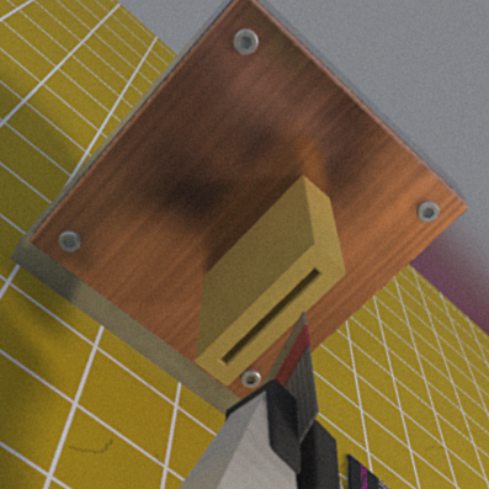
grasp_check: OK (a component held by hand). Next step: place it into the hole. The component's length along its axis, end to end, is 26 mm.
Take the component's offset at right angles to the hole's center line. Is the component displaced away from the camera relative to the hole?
Yes
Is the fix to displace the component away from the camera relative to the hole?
No
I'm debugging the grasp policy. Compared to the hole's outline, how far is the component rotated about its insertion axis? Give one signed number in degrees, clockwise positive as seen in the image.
-17°
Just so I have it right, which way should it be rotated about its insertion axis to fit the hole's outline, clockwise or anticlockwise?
Clockwise
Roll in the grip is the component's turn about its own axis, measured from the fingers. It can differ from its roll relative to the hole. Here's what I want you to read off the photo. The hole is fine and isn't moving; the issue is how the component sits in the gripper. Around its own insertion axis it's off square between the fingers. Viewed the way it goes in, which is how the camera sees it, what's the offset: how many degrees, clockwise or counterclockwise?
25 degrees counterclockwise
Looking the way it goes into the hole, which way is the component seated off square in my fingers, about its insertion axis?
Counterclockwise
